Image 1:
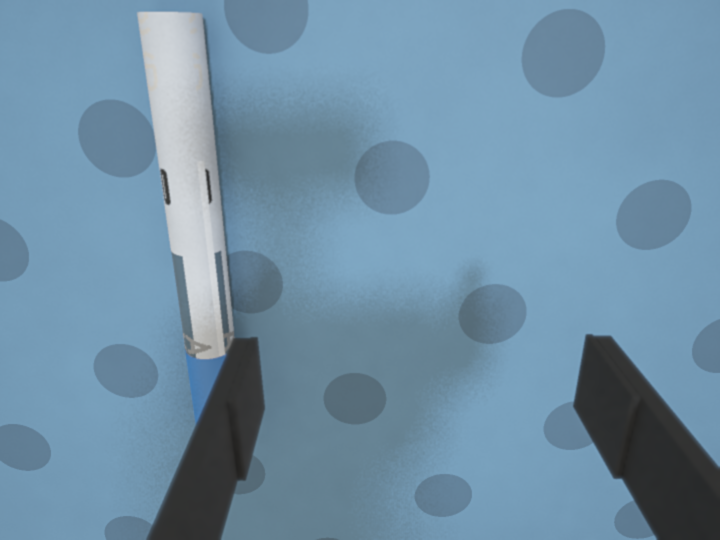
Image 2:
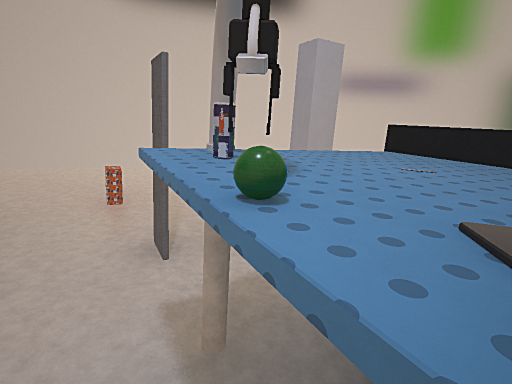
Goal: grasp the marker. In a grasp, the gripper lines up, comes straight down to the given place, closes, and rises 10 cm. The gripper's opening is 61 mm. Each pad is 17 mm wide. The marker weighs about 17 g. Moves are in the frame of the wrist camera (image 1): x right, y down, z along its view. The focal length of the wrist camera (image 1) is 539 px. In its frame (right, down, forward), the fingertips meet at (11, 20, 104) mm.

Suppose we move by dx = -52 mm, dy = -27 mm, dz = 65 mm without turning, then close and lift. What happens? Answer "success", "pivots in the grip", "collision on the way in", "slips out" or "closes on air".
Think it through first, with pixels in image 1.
Open fingertips: (134, 248) and (328, 246)
Their height above the table: 4 mm
Way in: clear.
The fingers overlap it by 12 mm from their tips.
Width at the pads: 15 mm
Once gripped, the pads press on it head-on.
Weight: about 17 g
Center of mass: (200, 263), 4 mm horizontally from the middle of where it's gripped
The pads can hold that.
Answer: success
